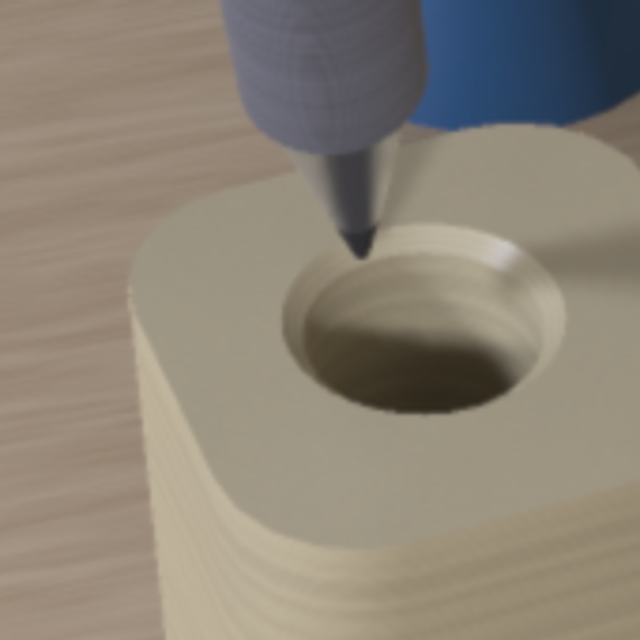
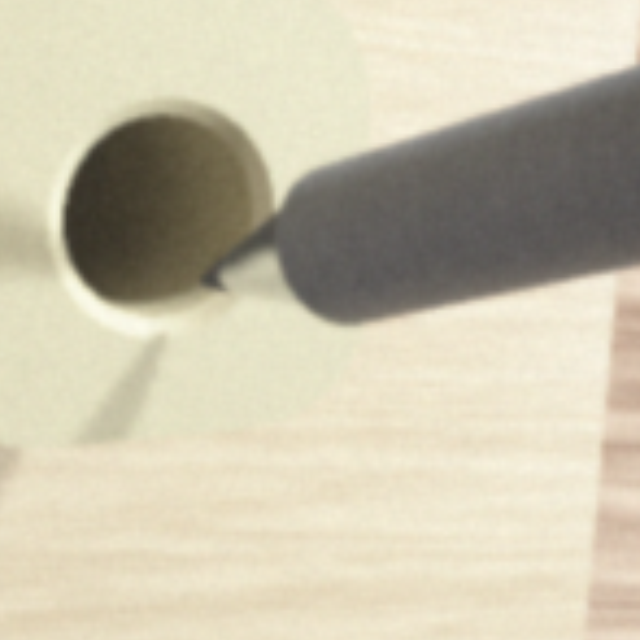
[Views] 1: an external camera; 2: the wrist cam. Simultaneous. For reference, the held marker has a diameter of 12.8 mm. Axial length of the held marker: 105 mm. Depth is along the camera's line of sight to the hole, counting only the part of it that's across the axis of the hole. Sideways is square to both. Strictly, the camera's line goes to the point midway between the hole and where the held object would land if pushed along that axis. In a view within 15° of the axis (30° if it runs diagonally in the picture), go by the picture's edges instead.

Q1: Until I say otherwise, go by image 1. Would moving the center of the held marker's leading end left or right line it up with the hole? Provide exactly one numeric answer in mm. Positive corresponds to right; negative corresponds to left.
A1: +4.4
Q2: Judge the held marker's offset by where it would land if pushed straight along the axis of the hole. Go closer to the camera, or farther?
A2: Closer.
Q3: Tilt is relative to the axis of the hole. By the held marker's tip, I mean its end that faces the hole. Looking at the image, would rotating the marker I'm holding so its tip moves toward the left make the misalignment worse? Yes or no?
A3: No
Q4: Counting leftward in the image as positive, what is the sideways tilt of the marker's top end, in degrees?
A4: 4°
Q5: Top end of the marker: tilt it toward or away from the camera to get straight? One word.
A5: away
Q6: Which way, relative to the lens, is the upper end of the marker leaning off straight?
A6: Toward the lens
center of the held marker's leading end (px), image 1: [361, 252]
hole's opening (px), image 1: [423, 316]
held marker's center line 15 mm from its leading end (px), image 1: [342, 131]
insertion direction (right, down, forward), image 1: [0.02, 0.62, 0.79]
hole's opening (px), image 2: [164, 217]
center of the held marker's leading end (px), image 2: [206, 280]
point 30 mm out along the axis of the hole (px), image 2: [304, 263]
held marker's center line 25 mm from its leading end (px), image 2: [368, 237]
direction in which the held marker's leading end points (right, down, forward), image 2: [-0.56, 0.25, 0.79]
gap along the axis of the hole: 2.8 mm
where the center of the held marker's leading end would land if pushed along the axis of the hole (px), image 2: [195, 276]
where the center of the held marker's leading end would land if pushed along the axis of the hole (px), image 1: [362, 281]
